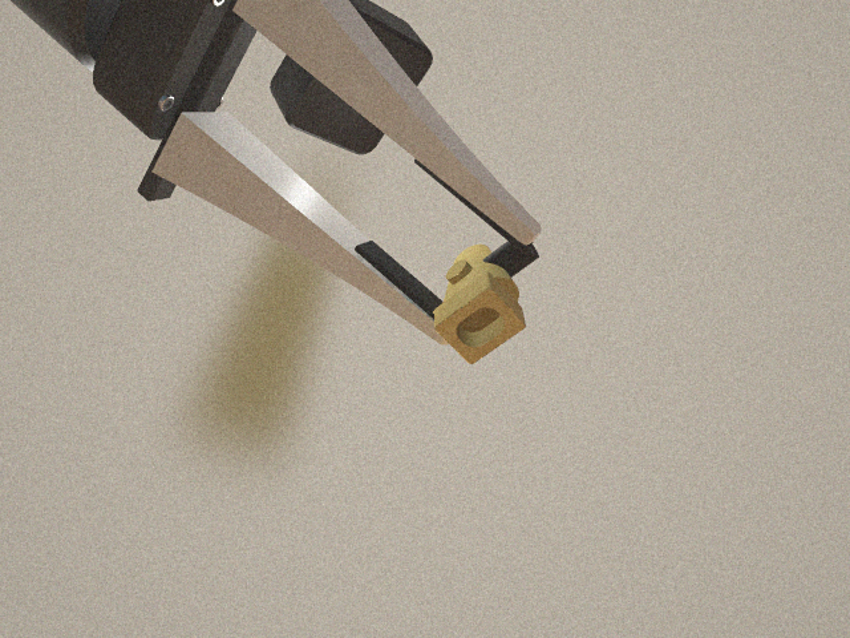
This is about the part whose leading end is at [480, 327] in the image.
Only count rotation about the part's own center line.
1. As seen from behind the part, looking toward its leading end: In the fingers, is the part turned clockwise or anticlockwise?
anticlockwise
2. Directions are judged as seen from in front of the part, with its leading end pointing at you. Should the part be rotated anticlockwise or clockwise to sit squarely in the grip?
anticlockwise
